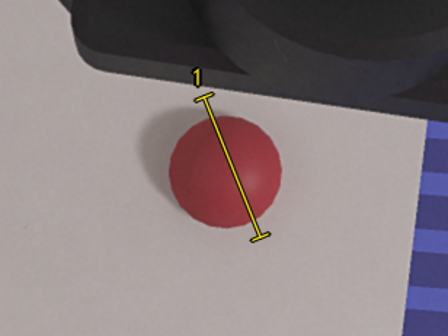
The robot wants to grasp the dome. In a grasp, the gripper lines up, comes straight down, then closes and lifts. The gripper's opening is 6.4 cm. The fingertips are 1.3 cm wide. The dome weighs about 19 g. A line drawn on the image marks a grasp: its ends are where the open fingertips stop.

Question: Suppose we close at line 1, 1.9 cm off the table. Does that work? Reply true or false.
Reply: false
